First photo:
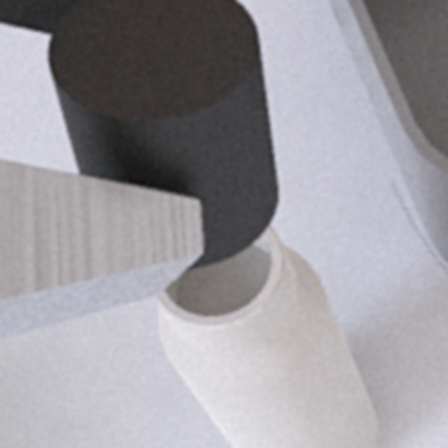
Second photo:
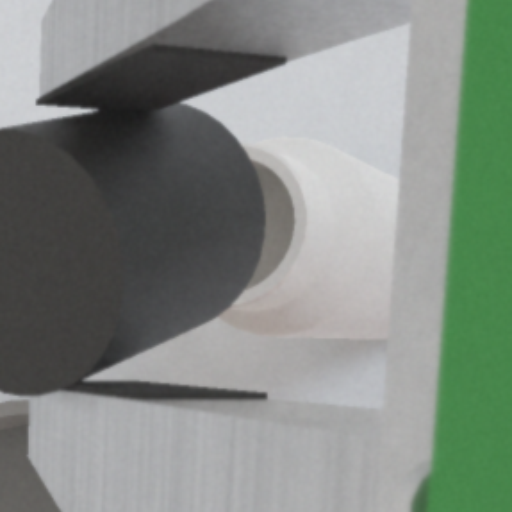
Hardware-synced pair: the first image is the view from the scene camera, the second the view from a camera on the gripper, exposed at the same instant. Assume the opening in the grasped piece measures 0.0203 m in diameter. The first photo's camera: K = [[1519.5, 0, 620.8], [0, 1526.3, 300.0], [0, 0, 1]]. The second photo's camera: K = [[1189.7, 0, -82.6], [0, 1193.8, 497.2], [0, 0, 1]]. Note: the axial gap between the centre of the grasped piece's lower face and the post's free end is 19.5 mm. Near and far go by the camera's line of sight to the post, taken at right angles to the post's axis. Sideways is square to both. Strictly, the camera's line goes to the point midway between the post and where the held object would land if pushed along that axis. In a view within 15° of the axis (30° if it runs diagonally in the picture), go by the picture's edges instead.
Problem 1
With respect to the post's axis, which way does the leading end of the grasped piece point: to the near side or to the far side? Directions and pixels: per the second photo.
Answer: Near side

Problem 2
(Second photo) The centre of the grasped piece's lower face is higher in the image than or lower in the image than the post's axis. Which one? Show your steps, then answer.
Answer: Leading end at [160, 219], post at [228, 226]
Gap along the axis ≈ 19.5 mm
Pushed straight on, it lands at [223, 233]
Its miss has a component of 8.2 px toward the bottom of the picture
Scale that way ≈ 8.52 px/mm
Offset = 8.2 / 8.52 = 1.0 mm
Answer: Lower

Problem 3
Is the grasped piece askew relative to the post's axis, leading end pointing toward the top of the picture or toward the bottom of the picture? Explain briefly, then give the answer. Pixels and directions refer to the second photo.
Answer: Leading end at [160, 219]
20 mm back along its center line: [56, 252]
If it were straight, that would be at [76, 200]
The difference has a component of 54.9 px toward the bottom of the picture
At about 10.73 px/mm, that's 54.9 / 10.73 = 5.1 mm
Its tail end leans asin(5.1 / 20) = 15° that way, so its leading end points toward the top of the picture
Answer: Up

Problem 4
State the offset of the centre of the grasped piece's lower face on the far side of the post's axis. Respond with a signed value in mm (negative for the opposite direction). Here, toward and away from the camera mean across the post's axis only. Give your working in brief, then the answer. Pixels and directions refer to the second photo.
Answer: The second photo: leading end at [160, 219], post at [228, 226]
The first photo: leading end at [186, 199], post at [215, 265]
Let g be the gap along the axis, d the offset away from the second photo's camera, and s the offset downward in the second photo
s ≈ 1.0 mm
In the second photo it looks 7.2 mm out along the axis: 0.36 g + 0.93 d - 0.01 s = 7.2
In the first photo it looks 9.6 mm out along the axis: 0.46 g - 0.52 d + 0.72 s = 9.6
Solving: g = 19.5 mm, d = 0.2 mm
Answer: 0.2
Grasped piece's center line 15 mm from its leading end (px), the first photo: [170, 121]
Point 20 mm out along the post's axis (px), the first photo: [181, 203]
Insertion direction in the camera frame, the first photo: [-0.02, 0.39, 0.92]
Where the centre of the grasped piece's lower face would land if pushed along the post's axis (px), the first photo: [218, 259]
